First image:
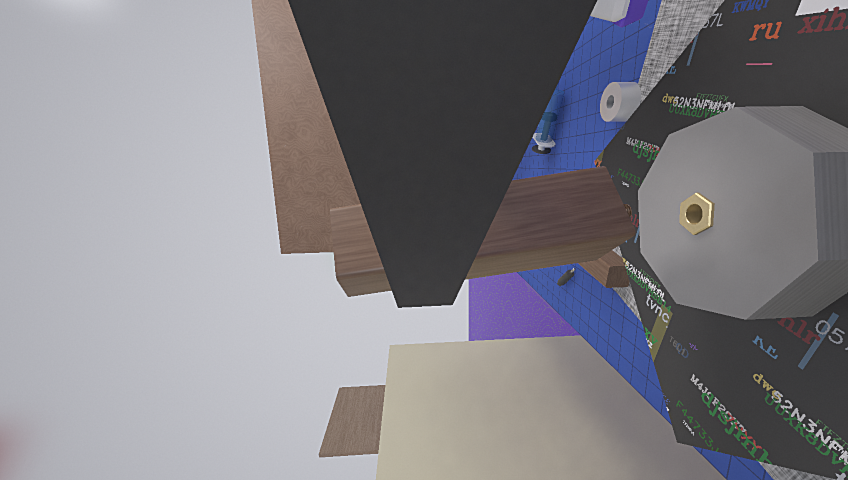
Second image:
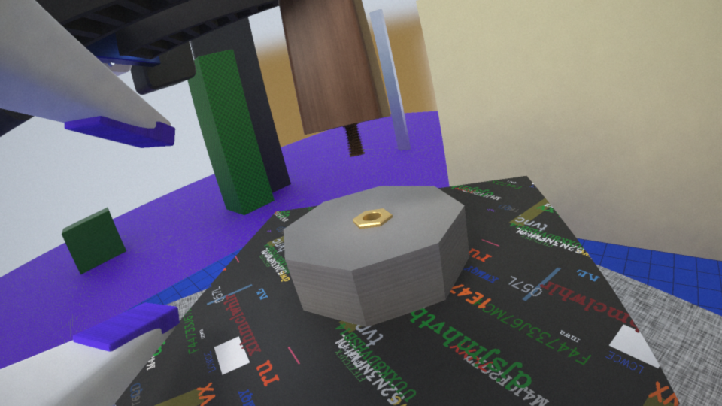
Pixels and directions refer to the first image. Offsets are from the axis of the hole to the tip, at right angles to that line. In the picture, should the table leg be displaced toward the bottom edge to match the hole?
Yes
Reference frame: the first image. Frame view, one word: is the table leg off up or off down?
up
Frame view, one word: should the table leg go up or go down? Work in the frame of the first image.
down
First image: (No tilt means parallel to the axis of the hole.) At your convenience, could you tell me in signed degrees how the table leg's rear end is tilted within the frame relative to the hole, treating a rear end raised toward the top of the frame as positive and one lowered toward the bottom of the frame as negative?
-6°
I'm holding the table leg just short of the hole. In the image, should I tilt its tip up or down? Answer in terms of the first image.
Down
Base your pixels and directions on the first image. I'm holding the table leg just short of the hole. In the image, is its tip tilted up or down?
Up
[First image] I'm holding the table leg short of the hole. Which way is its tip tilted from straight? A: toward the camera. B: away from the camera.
B
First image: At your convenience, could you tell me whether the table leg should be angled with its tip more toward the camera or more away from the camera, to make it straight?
Toward
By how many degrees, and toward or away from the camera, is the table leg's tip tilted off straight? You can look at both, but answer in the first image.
5 degrees, away from the camera.
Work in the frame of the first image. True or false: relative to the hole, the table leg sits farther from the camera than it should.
True
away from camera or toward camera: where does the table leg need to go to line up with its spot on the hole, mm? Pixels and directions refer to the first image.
toward camera, 1 mm
